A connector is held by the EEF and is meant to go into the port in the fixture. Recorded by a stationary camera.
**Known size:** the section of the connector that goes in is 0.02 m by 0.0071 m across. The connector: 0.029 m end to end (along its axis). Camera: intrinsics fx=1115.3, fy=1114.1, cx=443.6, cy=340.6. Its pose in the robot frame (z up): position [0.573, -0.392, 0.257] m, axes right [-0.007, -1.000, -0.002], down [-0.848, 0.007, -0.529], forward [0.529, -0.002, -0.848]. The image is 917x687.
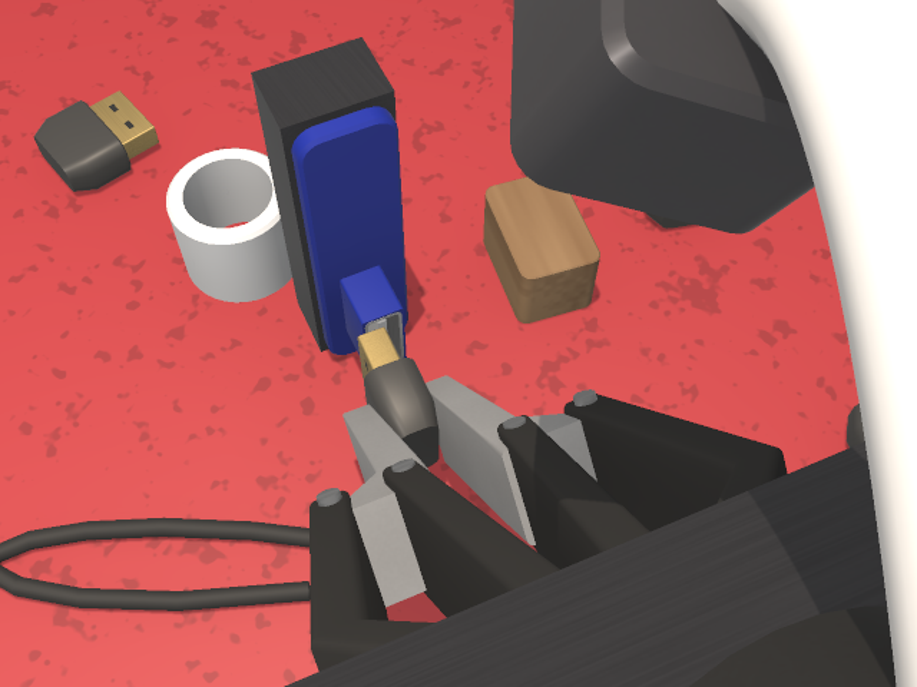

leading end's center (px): (373, 352)
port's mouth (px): (385, 342)
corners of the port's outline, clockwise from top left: (367, 325), (398, 313), (401, 358), (372, 369)
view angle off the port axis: 60°
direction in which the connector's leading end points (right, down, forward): [-0.39, -0.77, 0.49]
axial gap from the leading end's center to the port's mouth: 0.3 mm
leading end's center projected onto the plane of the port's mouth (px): (372, 351)

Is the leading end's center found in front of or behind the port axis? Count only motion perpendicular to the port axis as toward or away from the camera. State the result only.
behind

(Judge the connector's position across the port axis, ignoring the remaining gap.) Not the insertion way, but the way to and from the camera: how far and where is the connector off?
1.4 mm too far from the camera

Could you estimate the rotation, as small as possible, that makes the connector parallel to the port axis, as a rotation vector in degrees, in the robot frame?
[0, 0, 2]

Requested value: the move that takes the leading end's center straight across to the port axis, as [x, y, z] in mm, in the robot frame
[1.4, -3.1, 2.1]

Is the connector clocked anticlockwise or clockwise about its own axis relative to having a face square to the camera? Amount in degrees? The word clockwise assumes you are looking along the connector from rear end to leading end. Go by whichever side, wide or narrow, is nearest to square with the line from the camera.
clockwise, 10°

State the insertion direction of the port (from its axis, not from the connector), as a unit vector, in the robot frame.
[0.91, 0.41, 0.00]

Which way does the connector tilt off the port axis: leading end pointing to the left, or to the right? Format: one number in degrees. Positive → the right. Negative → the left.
2

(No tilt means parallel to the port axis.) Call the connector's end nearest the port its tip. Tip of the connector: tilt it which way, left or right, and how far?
2° to the left

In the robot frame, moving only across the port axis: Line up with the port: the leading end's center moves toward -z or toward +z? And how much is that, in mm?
+z, 2.1 mm

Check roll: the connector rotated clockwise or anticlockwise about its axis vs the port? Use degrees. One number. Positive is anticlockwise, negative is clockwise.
0

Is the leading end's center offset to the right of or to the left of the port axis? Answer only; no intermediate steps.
left
